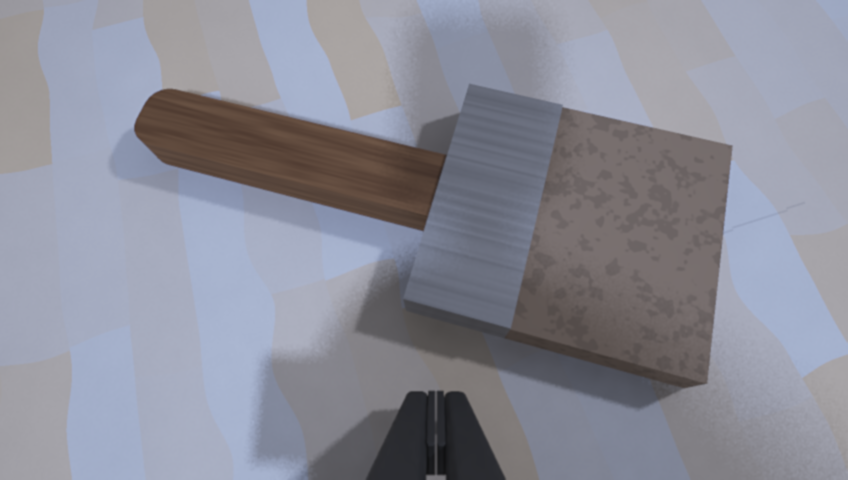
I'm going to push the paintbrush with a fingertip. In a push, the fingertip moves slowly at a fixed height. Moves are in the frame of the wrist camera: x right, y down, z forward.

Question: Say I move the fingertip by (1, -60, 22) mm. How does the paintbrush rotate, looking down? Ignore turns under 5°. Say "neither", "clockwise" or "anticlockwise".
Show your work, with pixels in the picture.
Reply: The push goes from (436, 403) to (438, 160).
In the picture, it goes mostly up.
The center of mass is at (476, 204).
The push's line passes left of the center of mass.
Pushing up, left of the center of mass, turns it clockwise.
Answer: clockwise

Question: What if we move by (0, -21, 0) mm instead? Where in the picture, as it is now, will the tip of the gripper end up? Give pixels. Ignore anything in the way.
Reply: (436, 313)

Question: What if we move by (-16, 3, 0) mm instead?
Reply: (366, 418)

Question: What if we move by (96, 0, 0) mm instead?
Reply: (847, 403)
